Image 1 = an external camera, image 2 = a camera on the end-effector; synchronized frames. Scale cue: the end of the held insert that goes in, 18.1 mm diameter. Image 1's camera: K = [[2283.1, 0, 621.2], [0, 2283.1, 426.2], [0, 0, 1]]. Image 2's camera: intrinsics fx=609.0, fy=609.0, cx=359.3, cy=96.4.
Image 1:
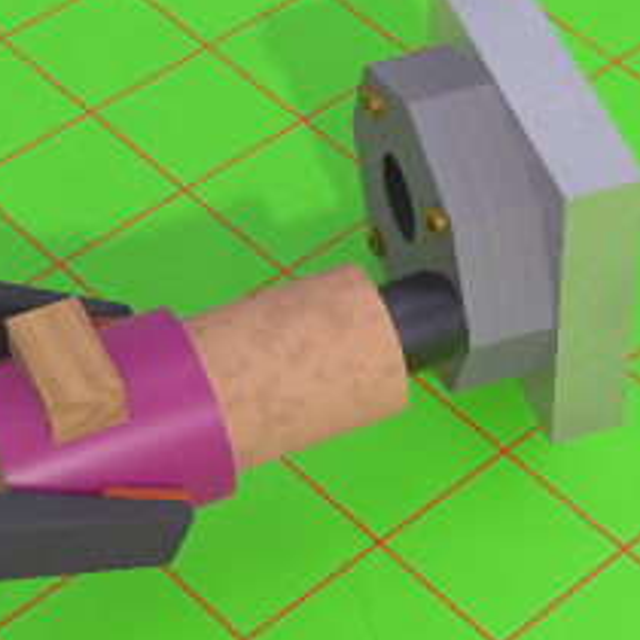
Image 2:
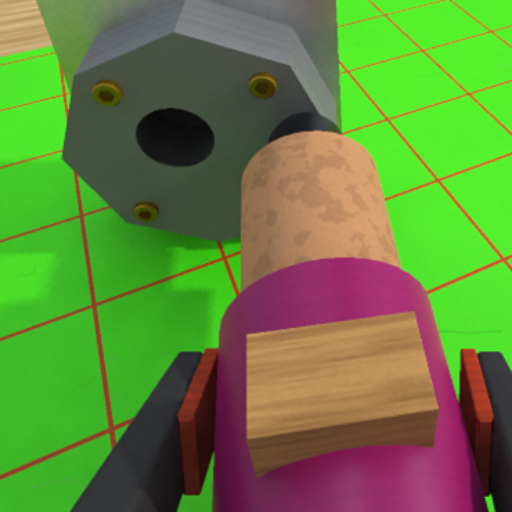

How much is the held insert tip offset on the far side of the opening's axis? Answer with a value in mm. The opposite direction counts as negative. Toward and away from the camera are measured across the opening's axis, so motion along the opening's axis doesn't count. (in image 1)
-20.3
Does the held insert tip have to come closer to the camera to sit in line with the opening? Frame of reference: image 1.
No
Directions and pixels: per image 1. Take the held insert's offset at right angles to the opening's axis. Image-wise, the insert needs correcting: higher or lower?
Higher
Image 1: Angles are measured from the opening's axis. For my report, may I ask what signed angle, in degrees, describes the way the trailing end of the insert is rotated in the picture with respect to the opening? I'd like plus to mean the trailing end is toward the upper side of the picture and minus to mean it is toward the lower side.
-4°
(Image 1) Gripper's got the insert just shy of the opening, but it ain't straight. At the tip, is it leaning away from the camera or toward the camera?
Away
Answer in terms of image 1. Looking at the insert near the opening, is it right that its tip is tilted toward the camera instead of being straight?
No
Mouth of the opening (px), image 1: (398, 197)
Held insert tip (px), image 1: (451, 310)
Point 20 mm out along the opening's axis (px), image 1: (302, 222)
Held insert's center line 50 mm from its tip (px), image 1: (204, 398)
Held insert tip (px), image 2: (305, 136)
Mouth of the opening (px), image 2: (175, 138)
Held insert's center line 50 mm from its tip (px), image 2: (326, 318)
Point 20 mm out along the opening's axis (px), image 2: (158, 198)
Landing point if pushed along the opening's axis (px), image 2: (305, 134)
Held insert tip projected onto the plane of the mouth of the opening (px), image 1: (455, 308)
